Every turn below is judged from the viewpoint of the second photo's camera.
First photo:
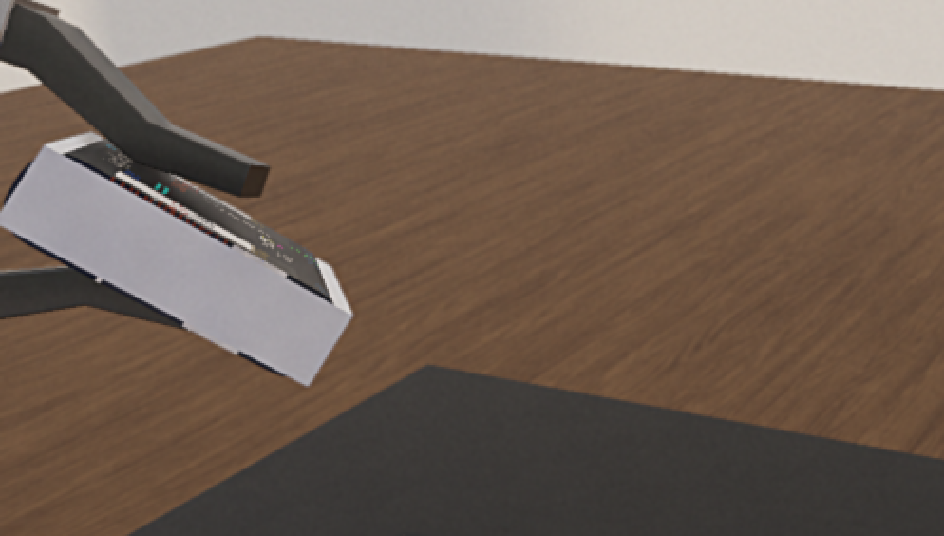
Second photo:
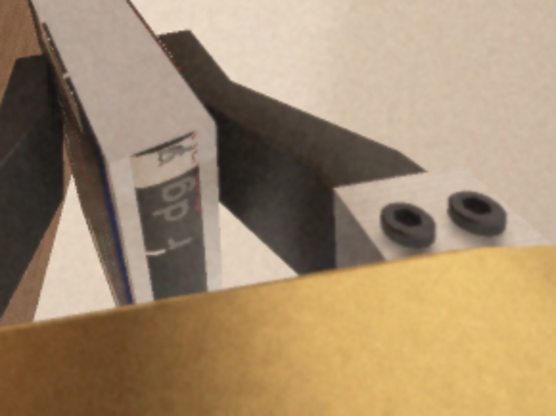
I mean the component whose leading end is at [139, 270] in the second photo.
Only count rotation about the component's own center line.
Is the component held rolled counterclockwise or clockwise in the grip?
counterclockwise
